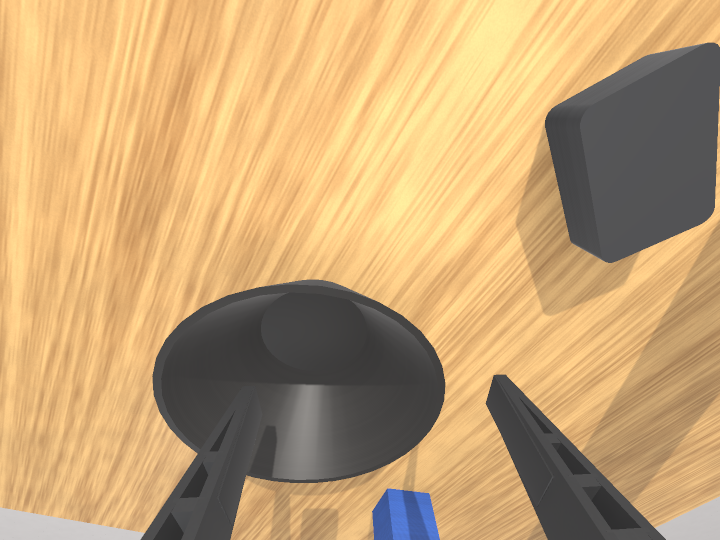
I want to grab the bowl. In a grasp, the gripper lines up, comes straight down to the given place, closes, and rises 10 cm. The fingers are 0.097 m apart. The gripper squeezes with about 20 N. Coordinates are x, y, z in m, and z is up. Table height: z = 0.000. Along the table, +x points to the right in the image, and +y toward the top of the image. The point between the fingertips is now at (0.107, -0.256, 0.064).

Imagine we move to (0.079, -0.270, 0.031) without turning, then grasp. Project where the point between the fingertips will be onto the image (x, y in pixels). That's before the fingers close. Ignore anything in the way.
(318, 362)

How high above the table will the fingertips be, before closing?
0.031 m

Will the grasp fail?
Yes.
